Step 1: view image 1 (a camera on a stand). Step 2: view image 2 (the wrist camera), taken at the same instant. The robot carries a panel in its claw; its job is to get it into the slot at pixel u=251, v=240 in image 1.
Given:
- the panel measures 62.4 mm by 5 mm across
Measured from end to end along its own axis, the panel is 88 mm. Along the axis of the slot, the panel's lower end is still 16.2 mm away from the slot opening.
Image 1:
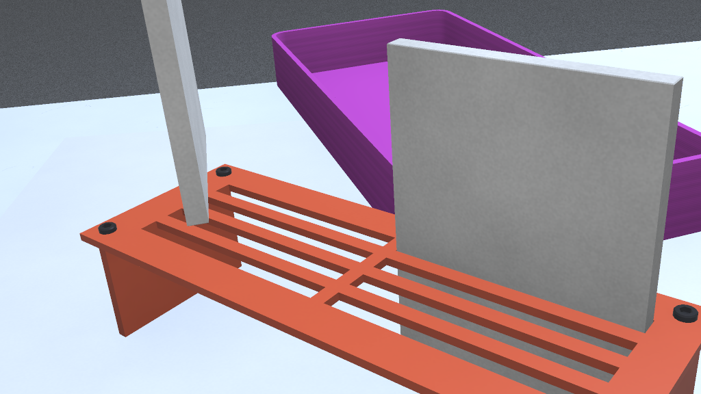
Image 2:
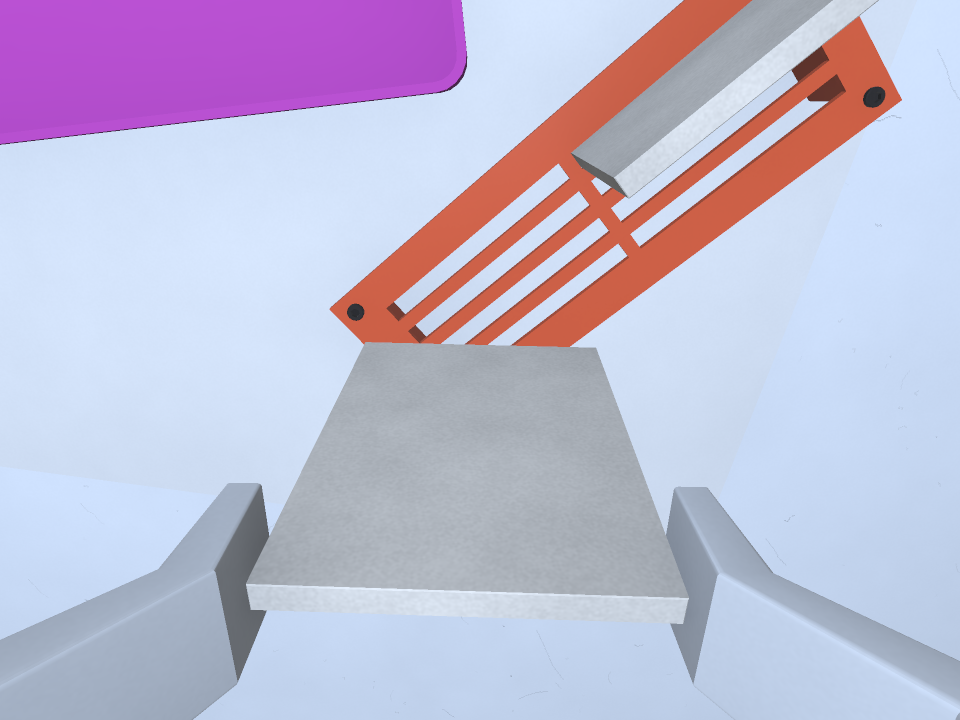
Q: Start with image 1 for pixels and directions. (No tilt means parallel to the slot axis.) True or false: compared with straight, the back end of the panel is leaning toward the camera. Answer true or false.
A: false

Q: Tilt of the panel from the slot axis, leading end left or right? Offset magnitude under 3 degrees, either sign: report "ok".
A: ok

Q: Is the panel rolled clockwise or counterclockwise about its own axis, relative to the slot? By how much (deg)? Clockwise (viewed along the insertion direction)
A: clockwise, 41 degrees

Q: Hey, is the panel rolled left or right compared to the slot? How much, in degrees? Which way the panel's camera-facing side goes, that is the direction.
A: left, 41 degrees

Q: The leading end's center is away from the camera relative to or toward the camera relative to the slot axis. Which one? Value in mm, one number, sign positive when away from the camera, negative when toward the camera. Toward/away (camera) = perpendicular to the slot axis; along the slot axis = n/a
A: 10.6

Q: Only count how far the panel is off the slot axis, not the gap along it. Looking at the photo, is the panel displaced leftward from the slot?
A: Yes
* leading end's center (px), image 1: (197, 174)
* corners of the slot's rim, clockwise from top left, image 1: (167, 215), (181, 208), (350, 269), (336, 279)
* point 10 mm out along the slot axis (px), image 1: (246, 206)
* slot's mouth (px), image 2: (515, 295)
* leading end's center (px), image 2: (480, 352)
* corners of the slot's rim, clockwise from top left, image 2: (428, 353), (599, 217), (610, 232), (440, 365)
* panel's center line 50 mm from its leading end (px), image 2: (474, 455)
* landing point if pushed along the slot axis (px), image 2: (479, 331)
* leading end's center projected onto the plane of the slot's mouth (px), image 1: (207, 228)

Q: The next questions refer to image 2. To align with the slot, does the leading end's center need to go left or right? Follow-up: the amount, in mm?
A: right, 11.8 mm
